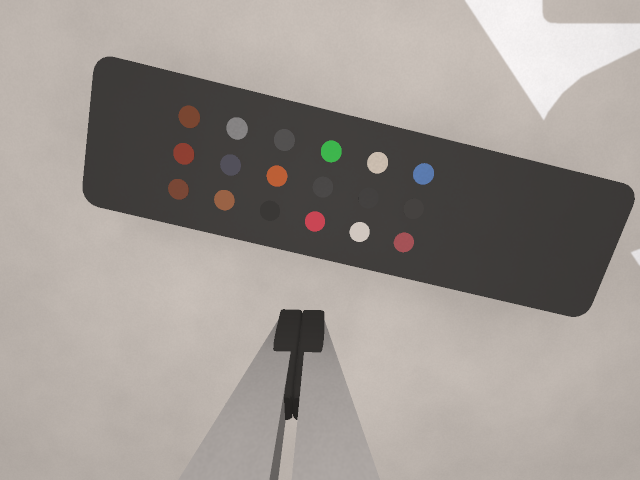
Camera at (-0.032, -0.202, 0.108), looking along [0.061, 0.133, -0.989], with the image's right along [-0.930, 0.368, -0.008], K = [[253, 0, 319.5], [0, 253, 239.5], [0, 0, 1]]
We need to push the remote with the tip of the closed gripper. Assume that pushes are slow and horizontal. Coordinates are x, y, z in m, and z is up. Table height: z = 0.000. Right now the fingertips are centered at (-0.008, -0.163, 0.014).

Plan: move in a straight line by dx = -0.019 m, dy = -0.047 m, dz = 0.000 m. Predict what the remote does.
It slides, and turns clockwise by about 15° (seen from above).
